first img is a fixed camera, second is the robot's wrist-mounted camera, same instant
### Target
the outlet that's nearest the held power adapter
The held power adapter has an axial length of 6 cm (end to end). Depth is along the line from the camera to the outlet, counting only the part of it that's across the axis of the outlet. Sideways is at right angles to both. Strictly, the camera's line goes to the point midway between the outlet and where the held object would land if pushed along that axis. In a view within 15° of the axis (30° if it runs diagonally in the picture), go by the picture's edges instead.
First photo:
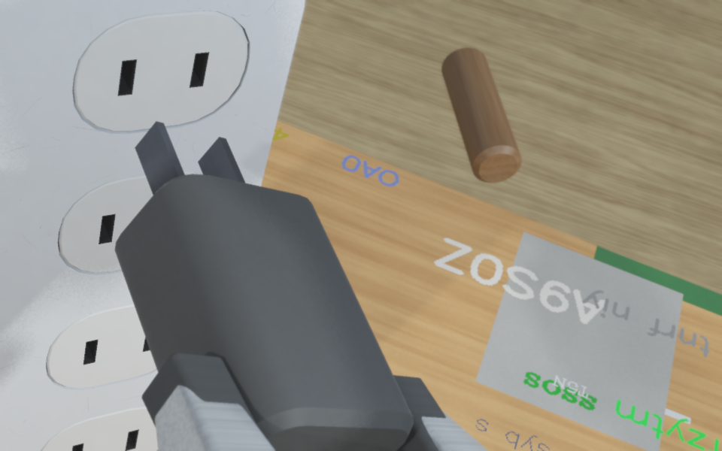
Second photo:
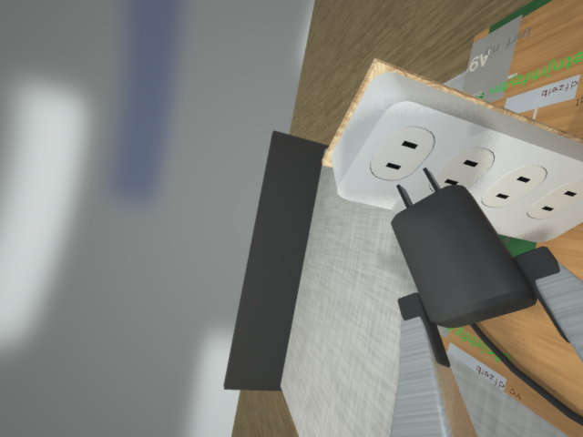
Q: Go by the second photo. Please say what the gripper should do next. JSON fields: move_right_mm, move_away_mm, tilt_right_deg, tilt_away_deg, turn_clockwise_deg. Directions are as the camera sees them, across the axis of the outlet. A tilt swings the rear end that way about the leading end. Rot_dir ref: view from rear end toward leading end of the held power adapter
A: {"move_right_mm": -0.5, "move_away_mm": -3.5, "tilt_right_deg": -2, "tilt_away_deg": -6, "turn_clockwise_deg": -24}
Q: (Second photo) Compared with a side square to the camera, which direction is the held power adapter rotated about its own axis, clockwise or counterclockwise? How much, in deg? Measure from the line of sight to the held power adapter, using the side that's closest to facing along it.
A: Counterclockwise, 11 degrees
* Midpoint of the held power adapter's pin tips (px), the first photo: (180, 141)
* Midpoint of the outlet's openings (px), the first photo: (163, 73)
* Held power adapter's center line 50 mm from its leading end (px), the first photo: (288, 401)
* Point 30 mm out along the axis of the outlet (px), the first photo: (232, 195)
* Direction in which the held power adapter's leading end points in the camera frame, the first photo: [-0.38, -0.77, 0.52]
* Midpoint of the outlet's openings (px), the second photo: (401, 156)
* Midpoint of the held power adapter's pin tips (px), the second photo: (413, 179)
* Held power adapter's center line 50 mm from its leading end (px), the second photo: (469, 285)
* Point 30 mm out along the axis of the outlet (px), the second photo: (422, 202)
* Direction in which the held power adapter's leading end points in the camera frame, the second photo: [-0.12, -0.80, 0.59]
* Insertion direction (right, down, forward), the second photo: [-0.03, -0.76, 0.65]
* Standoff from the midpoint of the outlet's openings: 13.4 mm
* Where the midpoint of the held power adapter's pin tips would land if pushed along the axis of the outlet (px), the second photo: (404, 160)
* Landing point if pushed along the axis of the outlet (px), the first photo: (152, 89)
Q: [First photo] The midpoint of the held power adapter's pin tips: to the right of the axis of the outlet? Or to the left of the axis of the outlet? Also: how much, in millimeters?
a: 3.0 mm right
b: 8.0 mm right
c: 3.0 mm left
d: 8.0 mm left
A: c
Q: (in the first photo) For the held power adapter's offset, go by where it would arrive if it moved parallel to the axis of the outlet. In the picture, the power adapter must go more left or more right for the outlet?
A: More right
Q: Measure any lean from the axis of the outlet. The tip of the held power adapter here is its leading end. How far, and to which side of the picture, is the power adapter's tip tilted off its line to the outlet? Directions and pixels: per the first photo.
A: 5° to the right
